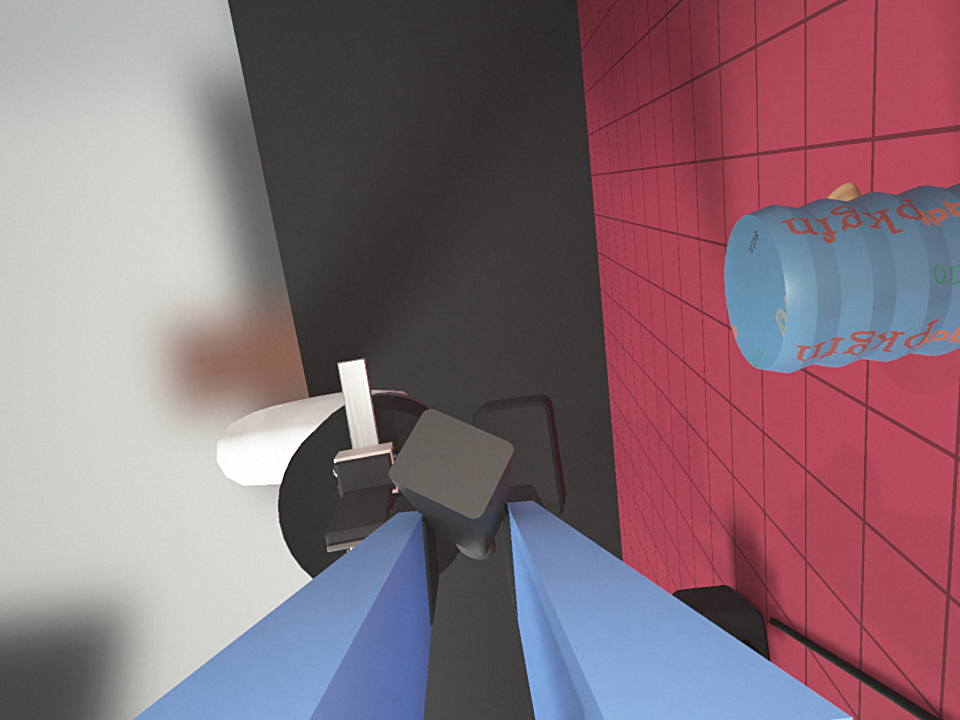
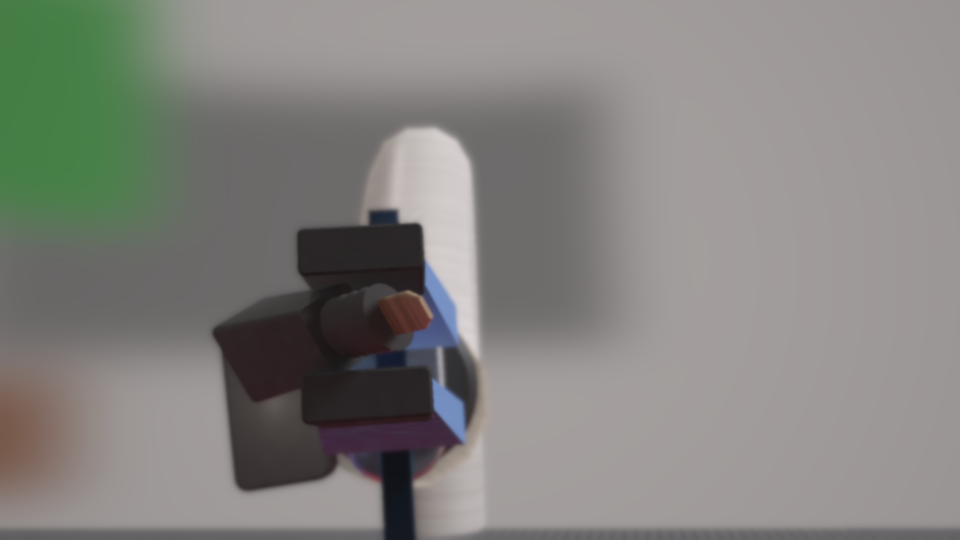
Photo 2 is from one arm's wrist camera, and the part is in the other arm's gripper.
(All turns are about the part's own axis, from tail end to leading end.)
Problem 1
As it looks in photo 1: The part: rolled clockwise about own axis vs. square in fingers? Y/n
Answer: Yes
